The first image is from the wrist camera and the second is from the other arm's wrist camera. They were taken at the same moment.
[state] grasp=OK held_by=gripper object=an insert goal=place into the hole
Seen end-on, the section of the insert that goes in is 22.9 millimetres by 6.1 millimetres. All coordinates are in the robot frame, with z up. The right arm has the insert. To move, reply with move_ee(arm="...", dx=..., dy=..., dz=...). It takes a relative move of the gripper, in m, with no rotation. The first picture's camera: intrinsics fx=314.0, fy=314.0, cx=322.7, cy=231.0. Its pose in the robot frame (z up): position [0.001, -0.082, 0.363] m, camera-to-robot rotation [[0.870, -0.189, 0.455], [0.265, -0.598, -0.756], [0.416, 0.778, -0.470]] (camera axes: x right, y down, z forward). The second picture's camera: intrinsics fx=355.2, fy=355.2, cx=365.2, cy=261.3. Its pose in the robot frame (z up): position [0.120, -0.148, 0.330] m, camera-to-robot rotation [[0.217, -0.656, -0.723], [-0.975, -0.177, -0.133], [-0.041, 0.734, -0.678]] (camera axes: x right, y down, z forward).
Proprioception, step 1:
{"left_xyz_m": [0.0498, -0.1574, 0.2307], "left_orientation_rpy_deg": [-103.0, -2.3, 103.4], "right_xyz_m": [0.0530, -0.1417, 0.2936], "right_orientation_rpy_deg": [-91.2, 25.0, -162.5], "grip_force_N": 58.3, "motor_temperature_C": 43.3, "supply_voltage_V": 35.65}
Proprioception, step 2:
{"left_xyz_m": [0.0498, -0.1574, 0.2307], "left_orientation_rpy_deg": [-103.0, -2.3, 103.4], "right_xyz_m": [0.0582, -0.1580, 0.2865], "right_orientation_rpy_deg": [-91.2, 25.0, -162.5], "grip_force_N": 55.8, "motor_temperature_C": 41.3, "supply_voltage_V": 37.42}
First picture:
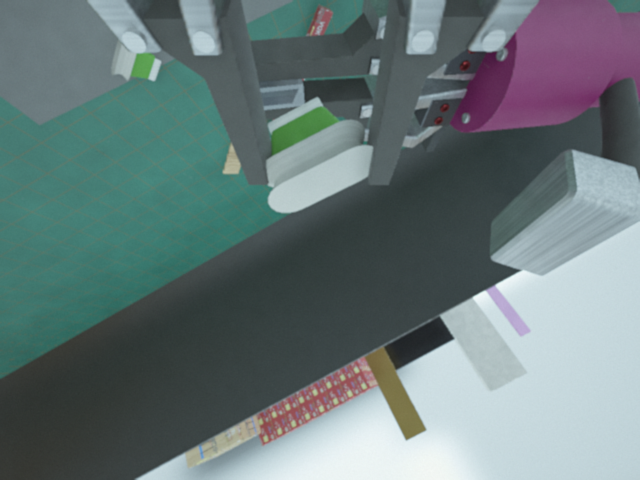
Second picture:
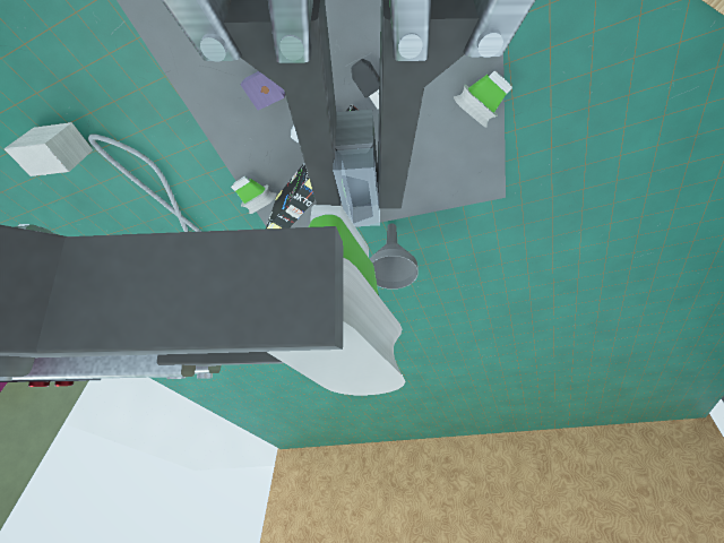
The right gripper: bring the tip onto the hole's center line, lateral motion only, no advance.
move_ee(arm="right", dx=-0.0072, dy=-0.0052, dz=-0.0025)
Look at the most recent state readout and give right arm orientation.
[-91.2, 25.0, -162.5]
